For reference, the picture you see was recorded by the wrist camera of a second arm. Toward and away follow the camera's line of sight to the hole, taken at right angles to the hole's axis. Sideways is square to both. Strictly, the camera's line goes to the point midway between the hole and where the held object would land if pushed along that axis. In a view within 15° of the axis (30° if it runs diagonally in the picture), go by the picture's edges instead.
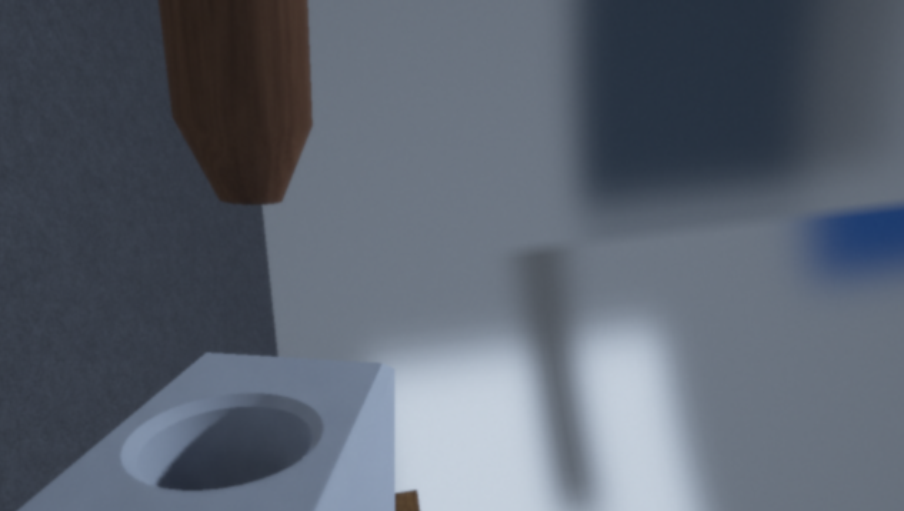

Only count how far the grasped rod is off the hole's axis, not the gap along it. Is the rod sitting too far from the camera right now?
Yes
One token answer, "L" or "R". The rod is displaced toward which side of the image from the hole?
R
